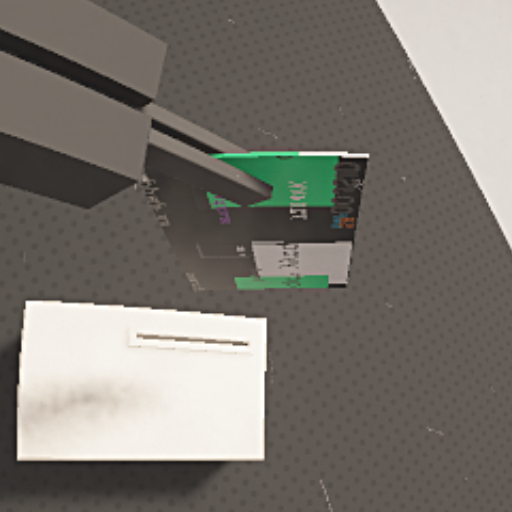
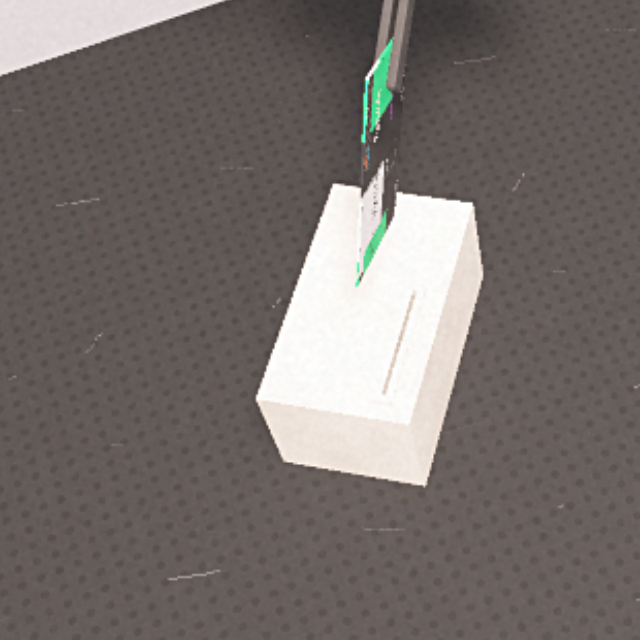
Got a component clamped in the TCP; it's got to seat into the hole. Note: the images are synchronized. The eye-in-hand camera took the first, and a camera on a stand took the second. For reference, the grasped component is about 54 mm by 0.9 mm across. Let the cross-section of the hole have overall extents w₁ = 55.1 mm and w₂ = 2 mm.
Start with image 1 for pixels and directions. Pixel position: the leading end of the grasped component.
(270, 287)
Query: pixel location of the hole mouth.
(193, 339)
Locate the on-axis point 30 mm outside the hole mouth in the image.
(208, 327)
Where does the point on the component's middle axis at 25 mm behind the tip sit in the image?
(264, 259)
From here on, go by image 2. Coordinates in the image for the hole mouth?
(399, 340)
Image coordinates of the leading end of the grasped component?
(376, 250)
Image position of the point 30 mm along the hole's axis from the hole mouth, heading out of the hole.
(390, 303)
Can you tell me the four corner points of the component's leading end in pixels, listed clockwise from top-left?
(392, 216), (394, 217), (358, 286), (356, 285)
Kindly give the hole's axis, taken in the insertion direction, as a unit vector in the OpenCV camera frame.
[0.05, 0.56, 0.83]
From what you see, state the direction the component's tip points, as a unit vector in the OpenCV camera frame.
[-0.11, 0.83, 0.55]
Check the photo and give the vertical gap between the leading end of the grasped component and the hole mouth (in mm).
83.9
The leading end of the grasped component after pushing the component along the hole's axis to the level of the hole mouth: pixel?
(403, 358)
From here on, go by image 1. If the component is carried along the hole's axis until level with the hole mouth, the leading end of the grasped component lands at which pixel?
(212, 332)
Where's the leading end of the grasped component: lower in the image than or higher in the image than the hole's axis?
higher
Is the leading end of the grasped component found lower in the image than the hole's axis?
no
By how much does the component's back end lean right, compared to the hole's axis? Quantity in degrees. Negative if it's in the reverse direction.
-24
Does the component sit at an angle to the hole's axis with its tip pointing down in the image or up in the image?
down
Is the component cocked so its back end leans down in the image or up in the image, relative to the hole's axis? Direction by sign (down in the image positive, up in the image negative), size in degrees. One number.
-4
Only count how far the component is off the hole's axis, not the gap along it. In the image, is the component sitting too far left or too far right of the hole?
Right
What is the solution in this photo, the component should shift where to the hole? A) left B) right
A
